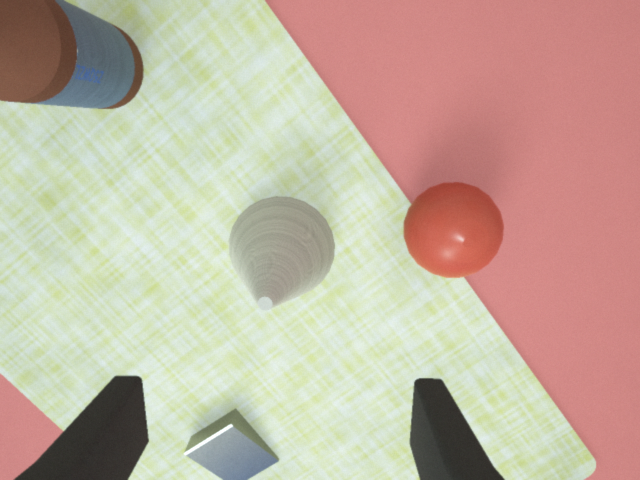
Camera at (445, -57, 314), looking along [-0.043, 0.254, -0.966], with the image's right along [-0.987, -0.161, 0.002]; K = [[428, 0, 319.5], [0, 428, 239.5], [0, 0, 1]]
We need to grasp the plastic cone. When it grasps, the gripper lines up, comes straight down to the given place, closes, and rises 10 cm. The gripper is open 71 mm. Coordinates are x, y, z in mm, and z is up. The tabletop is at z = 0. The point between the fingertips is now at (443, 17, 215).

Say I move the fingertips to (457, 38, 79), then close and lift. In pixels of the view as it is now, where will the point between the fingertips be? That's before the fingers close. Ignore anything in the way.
(272, 289)

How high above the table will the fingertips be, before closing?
79 mm

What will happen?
It's held firmly, and lifts cleanly.
